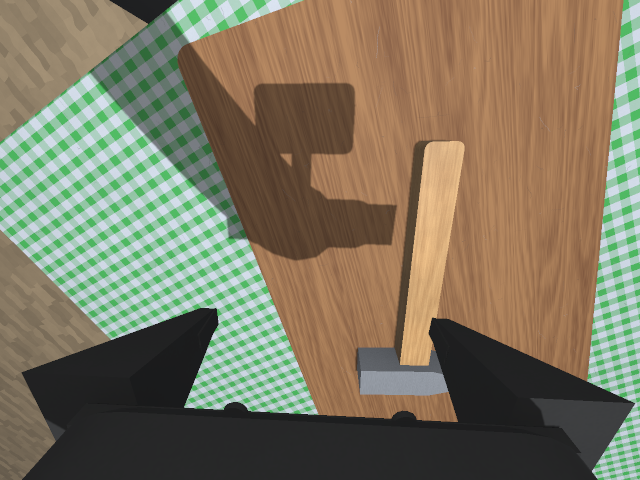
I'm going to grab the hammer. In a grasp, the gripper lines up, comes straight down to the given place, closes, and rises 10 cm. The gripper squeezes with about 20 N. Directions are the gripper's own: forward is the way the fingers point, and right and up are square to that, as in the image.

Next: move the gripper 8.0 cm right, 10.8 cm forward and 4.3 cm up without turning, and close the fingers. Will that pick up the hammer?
No.

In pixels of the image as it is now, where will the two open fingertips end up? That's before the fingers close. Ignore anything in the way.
(384, 174) and (504, 178)

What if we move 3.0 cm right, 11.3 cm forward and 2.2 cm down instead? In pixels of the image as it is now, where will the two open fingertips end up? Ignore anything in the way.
(311, 252) and (414, 256)

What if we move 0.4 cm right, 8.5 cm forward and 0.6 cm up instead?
(270, 231) and (393, 235)
